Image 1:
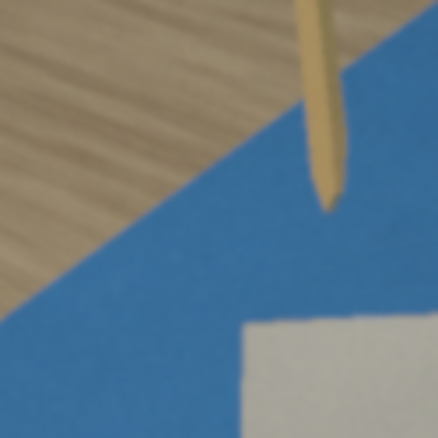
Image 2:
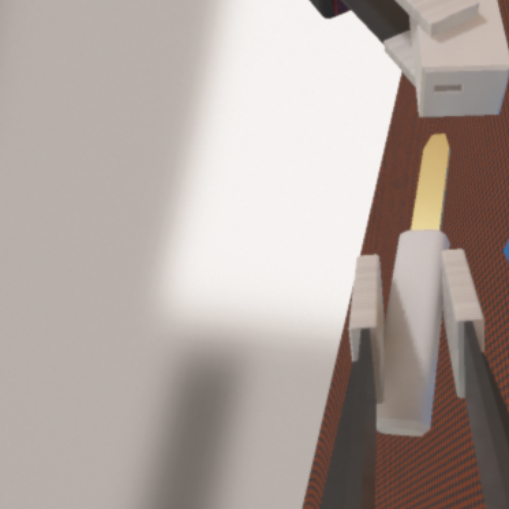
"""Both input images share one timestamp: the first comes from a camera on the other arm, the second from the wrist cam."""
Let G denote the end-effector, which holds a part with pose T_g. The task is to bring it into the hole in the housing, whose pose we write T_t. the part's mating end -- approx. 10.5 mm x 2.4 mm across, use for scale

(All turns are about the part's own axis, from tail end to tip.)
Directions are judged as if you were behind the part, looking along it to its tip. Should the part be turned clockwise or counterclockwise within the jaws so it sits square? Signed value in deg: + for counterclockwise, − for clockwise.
-15
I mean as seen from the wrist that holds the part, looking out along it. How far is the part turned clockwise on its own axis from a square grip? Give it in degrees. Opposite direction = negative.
-15
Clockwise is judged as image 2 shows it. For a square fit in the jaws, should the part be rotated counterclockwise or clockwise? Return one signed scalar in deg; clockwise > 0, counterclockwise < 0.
15
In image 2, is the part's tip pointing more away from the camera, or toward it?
Away
